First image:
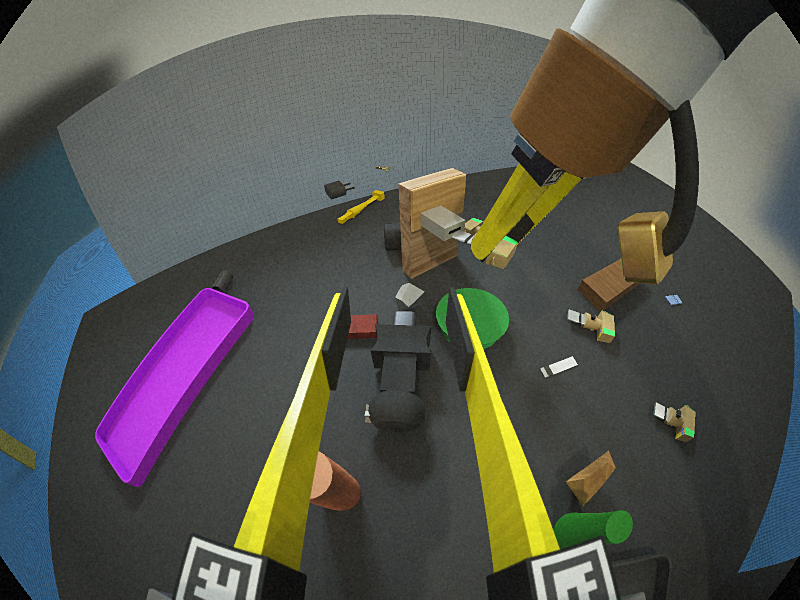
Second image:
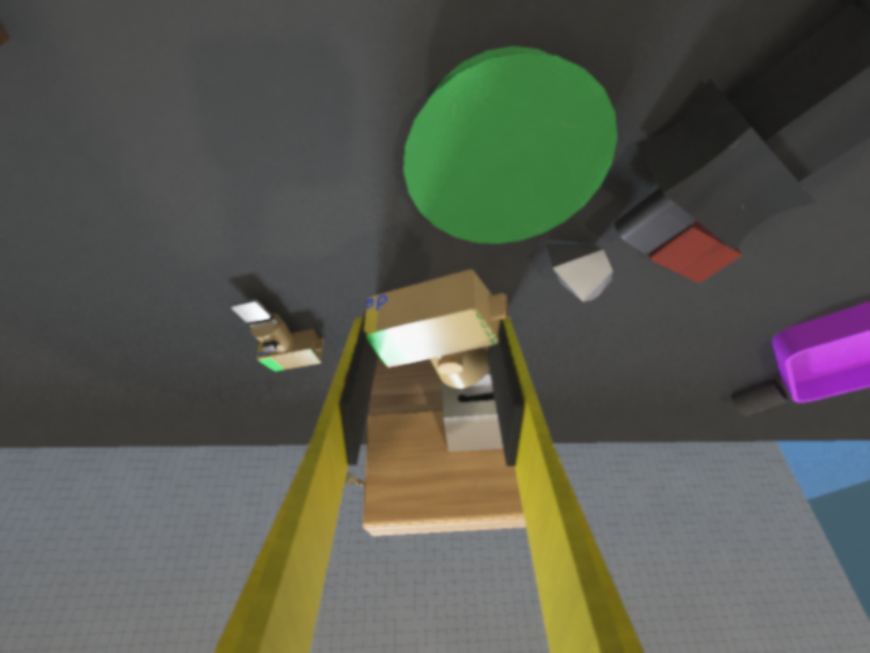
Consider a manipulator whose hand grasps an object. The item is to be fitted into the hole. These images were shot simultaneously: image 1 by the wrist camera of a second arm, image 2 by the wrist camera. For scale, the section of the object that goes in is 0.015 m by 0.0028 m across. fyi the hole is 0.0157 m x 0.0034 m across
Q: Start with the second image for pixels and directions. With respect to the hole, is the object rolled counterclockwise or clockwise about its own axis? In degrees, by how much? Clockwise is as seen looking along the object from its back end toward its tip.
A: Clockwise, 2°
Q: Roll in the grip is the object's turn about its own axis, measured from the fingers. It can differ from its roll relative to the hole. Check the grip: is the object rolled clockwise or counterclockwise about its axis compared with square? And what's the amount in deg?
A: 0°
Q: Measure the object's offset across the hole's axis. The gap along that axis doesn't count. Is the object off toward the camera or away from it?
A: away
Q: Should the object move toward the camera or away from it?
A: toward
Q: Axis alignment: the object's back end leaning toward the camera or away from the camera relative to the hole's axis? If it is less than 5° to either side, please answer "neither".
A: neither
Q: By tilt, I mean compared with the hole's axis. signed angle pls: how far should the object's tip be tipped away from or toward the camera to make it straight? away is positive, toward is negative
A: -3°
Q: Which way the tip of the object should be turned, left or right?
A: It should be turned to the left.
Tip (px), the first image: (455, 233)
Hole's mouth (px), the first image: (454, 230)
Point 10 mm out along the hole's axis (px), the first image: (462, 235)
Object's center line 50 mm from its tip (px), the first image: (504, 252)
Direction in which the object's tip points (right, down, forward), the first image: [-0.80, -0.40, 0.44]
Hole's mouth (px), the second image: (479, 397)
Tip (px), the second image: (483, 389)
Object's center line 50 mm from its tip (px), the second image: (426, 315)
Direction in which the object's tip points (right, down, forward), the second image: [0.39, 0.51, 0.77]
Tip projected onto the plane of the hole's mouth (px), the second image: (483, 392)
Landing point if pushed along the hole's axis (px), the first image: (453, 232)
